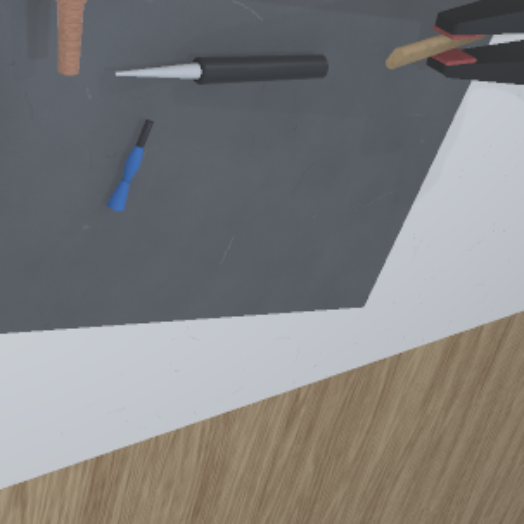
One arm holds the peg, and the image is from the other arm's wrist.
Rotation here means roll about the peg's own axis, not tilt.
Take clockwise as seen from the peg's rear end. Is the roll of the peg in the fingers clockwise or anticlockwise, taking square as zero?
Anticlockwise
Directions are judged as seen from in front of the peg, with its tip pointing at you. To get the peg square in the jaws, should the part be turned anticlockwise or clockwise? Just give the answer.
Anticlockwise
